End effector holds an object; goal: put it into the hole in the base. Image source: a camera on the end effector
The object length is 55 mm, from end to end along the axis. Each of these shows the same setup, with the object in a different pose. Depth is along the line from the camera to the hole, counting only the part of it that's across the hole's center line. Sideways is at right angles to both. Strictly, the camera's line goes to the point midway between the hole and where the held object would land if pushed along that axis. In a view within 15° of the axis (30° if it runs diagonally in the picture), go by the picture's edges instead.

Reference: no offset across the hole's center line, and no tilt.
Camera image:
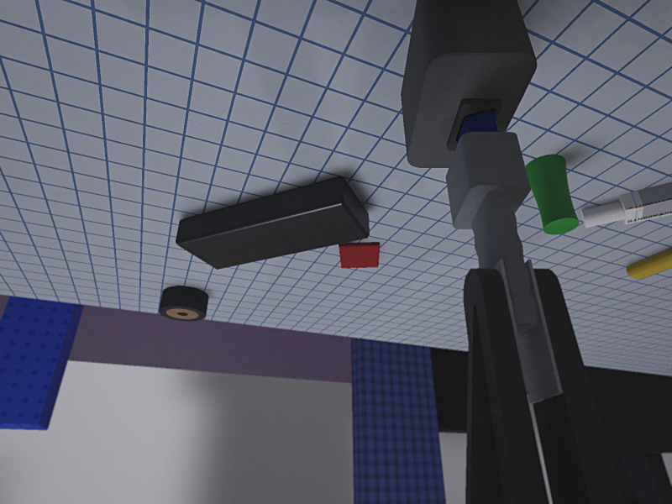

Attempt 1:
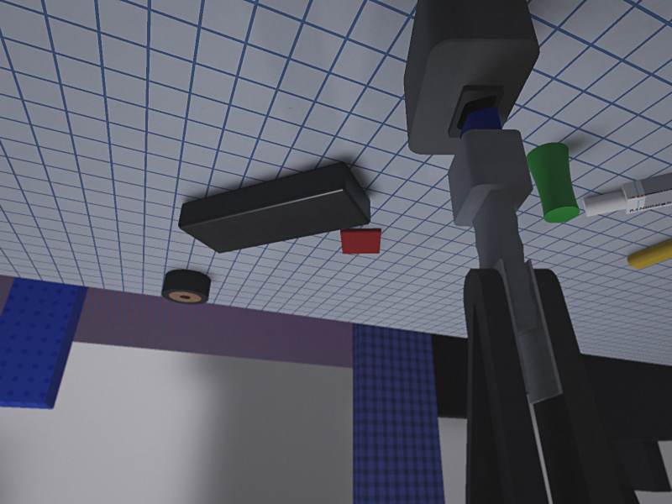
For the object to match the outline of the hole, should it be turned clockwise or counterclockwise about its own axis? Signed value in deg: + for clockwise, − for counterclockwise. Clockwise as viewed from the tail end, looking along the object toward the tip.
0.0
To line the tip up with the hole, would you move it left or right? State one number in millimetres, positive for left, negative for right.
0.1
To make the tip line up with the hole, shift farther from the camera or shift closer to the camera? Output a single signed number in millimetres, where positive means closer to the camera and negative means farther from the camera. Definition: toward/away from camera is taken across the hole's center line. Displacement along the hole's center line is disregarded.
0.0
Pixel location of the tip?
(476, 124)
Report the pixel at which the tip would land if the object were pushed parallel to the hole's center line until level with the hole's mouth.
(474, 115)

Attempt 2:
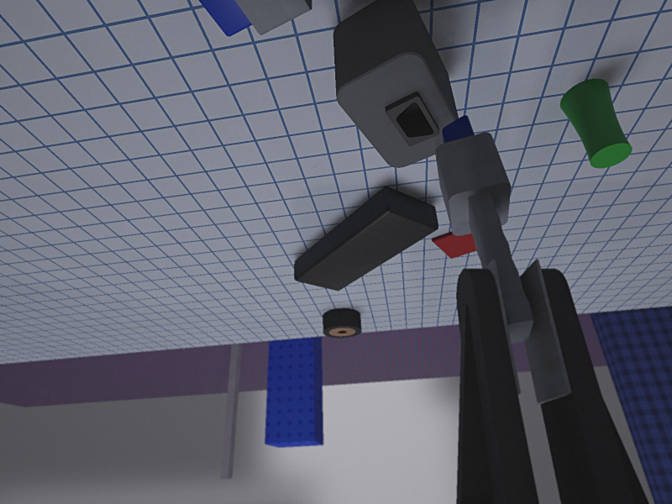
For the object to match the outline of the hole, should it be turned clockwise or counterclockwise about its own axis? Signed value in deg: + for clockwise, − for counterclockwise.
-15.6
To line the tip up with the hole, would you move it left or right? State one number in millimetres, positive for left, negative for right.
10.3
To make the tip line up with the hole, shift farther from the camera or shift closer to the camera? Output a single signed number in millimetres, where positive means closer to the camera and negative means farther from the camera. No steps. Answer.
-1.2
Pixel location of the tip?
(455, 135)
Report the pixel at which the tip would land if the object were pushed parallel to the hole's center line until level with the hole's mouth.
(449, 110)

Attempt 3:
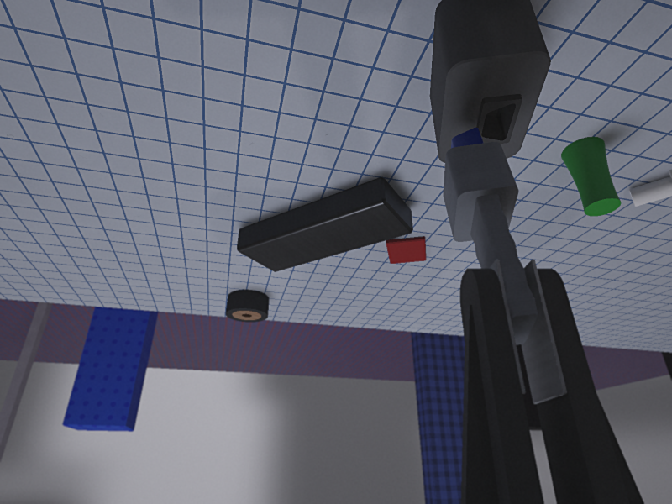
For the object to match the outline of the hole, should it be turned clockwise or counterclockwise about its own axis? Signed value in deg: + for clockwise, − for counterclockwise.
0.5
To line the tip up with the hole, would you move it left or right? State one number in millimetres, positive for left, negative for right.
-10.0
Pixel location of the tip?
(463, 148)
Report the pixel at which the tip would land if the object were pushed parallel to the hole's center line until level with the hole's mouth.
(459, 126)

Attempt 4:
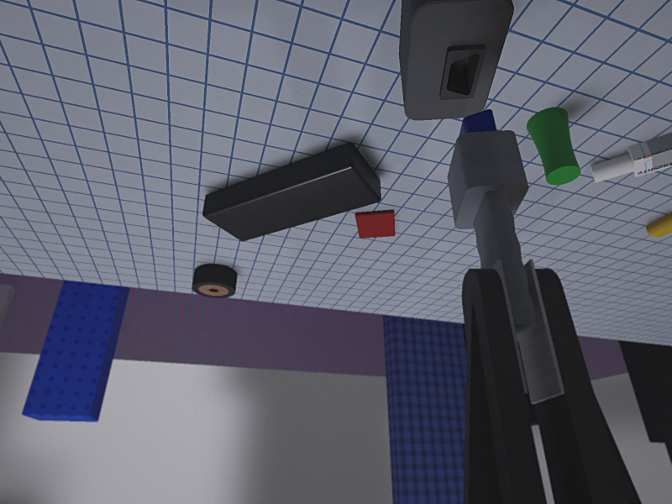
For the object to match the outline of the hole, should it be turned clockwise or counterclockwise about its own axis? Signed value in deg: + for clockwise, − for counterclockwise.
0.0
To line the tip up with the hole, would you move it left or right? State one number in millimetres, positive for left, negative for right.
0.3
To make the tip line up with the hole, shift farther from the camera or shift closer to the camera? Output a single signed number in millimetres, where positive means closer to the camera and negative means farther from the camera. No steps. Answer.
0.0
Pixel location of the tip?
(473, 128)
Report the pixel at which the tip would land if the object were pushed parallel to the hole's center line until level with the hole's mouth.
(462, 75)

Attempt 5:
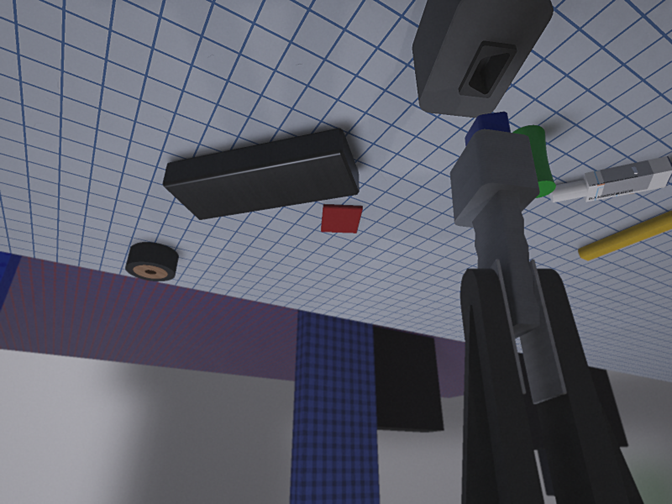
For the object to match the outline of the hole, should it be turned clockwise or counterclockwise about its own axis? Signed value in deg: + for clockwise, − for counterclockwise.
-0.1
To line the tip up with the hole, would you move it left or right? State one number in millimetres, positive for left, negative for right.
-4.0
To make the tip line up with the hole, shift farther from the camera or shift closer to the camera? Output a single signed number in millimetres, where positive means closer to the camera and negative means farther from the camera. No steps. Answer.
-2.6
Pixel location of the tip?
(482, 128)
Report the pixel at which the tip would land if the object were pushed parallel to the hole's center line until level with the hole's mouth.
(470, 71)

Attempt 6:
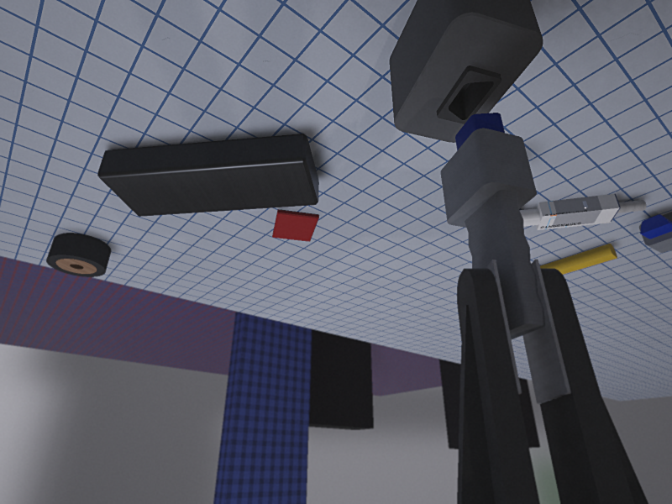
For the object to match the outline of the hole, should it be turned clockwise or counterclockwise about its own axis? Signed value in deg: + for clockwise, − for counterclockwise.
0.0
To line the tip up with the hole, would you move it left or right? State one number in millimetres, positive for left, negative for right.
0.2
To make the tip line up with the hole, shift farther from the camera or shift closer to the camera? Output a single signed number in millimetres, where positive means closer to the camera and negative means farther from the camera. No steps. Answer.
0.2
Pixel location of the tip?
(474, 128)
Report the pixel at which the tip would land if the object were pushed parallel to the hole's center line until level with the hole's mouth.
(468, 99)

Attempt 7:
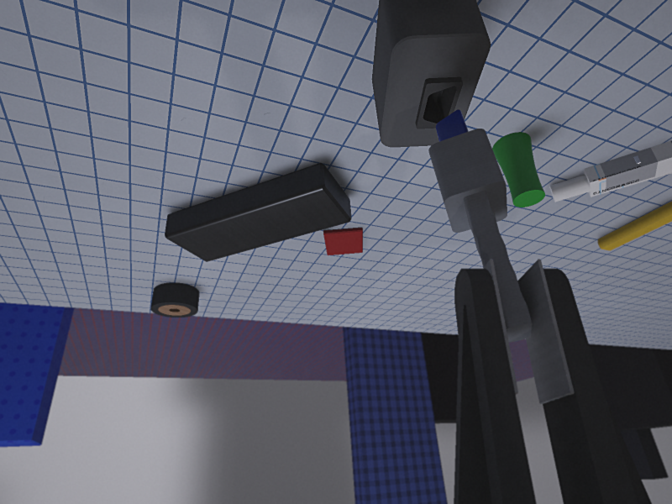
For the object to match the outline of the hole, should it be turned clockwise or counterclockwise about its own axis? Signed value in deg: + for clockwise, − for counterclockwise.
21.5
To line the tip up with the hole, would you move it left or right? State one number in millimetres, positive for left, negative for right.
1.6
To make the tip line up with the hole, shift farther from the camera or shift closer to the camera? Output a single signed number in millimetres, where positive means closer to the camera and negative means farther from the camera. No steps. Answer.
-4.0
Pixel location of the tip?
(450, 130)
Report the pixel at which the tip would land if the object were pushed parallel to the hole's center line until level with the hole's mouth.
(441, 95)
